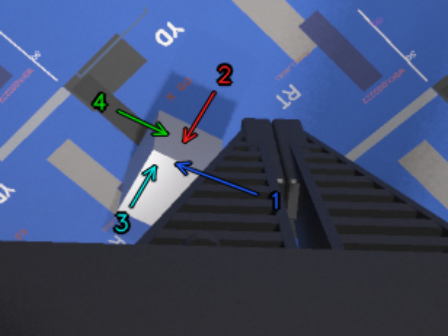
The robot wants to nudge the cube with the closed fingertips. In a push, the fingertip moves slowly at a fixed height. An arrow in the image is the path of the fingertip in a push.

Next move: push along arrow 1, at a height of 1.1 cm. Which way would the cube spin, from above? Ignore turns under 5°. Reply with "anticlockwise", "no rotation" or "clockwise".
no rotation

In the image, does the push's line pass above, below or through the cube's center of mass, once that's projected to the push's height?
Through it

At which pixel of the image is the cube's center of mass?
[172, 173]

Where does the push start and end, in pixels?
From [257, 194] to [177, 164]
